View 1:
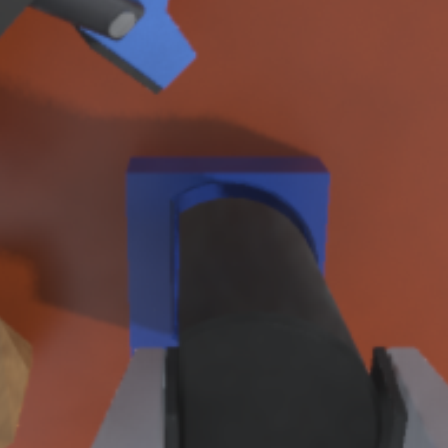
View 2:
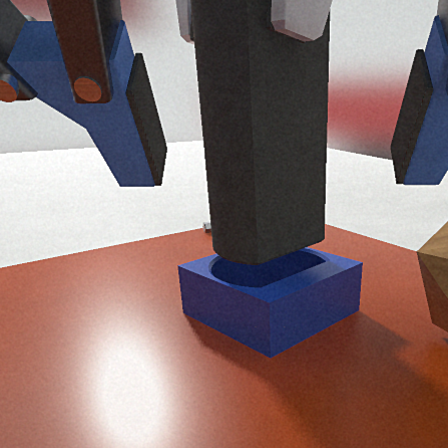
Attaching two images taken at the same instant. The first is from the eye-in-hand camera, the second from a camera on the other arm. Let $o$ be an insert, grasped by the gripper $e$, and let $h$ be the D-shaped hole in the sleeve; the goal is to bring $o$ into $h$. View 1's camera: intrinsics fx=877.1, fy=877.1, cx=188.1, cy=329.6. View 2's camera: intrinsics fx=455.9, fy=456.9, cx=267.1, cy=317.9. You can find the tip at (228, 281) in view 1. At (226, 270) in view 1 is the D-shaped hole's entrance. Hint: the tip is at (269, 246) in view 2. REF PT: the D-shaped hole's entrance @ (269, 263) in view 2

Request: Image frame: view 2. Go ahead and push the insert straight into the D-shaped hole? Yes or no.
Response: Yes. It's lined up and straight, so slide it straight in.
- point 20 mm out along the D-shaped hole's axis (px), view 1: (229, 298)
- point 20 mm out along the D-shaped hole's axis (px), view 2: (268, 210)
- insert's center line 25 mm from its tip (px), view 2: (267, 176)
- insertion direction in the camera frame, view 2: [0.02, 0.89, 0.45]
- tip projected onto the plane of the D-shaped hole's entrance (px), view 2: (270, 263)
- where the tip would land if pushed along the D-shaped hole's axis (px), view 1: (227, 272)
